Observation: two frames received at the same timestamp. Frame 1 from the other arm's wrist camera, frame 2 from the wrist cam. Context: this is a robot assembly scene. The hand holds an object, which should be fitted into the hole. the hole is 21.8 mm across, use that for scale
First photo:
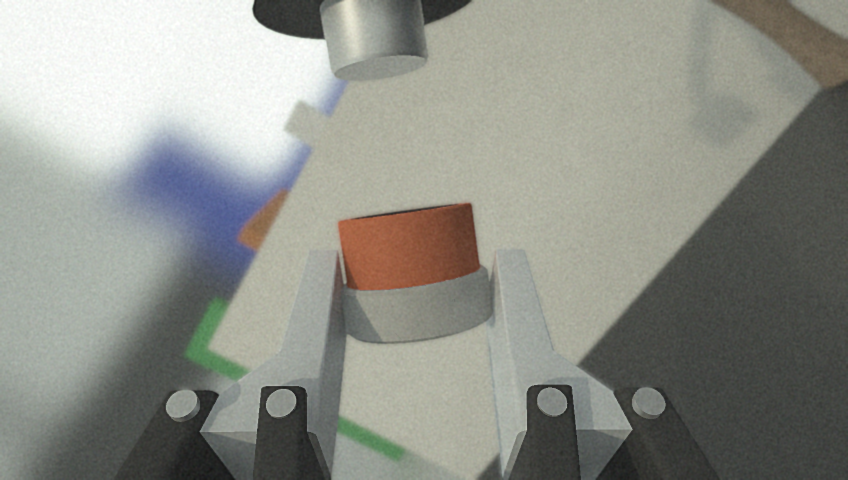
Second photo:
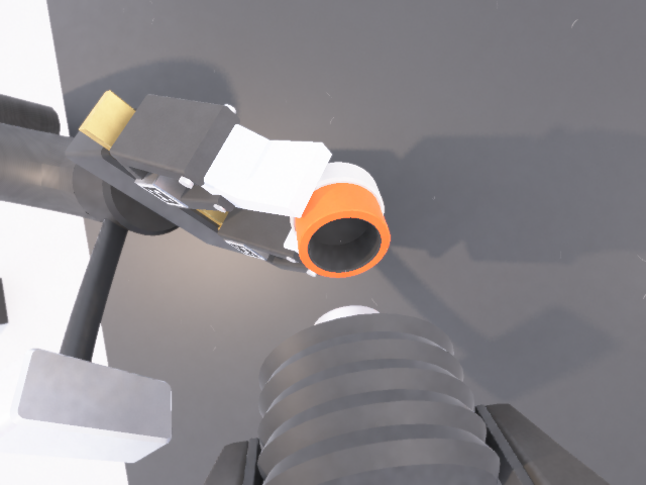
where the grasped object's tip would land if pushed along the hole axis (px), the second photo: (332, 251)
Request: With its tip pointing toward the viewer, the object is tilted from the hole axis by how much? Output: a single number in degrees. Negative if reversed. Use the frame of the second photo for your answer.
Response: -0.7
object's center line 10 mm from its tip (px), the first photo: (372, 17)
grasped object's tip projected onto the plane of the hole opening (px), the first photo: (401, 212)
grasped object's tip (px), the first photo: (380, 69)
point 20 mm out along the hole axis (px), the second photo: (356, 297)
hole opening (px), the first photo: (404, 211)
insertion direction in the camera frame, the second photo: [-0.12, -0.67, 0.73]
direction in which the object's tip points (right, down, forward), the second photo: [-0.11, -0.67, 0.74]
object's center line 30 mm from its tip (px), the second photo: (372, 455)
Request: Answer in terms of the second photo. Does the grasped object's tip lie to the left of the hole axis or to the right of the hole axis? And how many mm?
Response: left, 3.8 mm
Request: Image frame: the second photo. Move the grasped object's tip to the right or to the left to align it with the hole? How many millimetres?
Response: right, 3.8 mm
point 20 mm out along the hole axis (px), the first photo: (391, 115)
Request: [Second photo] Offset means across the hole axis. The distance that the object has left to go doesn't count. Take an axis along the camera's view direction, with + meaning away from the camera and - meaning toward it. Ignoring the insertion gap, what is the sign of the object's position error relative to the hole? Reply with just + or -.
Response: +
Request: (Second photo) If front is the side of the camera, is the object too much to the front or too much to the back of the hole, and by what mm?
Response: Too much to the back, 1.0 mm.
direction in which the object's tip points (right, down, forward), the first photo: [0.15, 0.98, 0.10]
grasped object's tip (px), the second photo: (348, 329)
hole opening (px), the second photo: (344, 246)
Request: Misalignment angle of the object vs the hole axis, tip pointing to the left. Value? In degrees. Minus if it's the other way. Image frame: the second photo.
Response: -0.8
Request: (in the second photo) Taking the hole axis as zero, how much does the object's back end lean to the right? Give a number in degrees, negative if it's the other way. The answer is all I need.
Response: -0.8
